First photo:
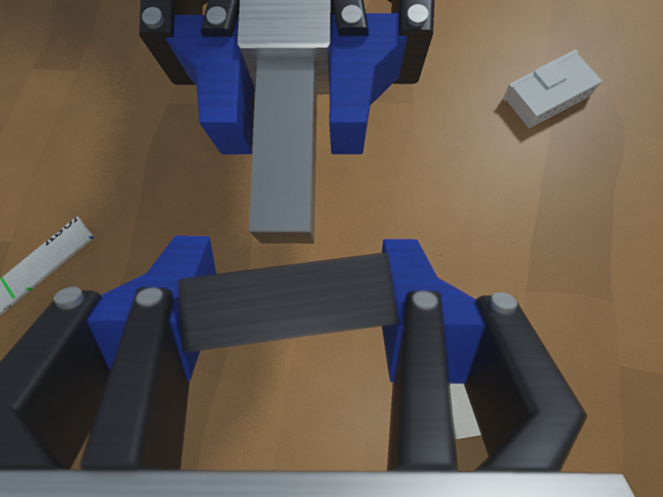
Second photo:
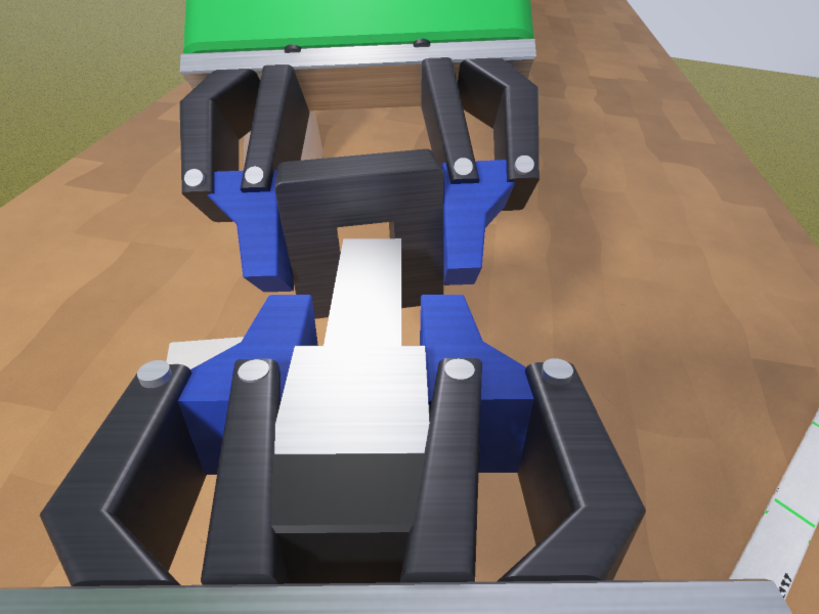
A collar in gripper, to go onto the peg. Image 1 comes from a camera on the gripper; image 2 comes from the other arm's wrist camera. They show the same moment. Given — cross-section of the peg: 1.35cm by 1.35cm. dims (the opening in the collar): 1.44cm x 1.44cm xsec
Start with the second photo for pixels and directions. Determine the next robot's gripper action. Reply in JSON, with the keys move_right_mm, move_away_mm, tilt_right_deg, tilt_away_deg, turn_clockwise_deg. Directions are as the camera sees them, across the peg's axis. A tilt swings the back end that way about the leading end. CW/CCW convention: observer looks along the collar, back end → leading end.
{"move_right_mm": 1.7, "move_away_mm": -1.7, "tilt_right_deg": 8, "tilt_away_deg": -1, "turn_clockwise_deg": -3}
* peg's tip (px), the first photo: (283, 238)
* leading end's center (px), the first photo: (291, 277)
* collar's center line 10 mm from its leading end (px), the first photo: (296, 320)
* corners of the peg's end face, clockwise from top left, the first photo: (248, 231), (310, 231), (314, 243), (260, 243)
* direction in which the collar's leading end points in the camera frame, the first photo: [-0.13, -0.98, 0.18]
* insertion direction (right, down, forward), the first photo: [0.01, -0.98, 0.18]
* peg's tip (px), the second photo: (373, 263)
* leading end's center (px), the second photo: (367, 249)
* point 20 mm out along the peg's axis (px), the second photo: (376, 225)
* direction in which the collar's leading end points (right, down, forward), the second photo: [0.16, 0.58, -0.80]
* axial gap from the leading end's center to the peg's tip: 9 mm
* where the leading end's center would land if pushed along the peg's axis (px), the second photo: (365, 268)
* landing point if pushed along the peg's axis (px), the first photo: (292, 239)
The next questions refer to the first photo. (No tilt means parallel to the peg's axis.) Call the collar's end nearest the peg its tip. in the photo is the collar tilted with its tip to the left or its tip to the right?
left
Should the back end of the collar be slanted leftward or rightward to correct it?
It should be slanted leftward.
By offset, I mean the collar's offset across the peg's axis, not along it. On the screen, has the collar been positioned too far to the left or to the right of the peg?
It has been positioned too far to the right.
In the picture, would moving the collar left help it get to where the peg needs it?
Yes
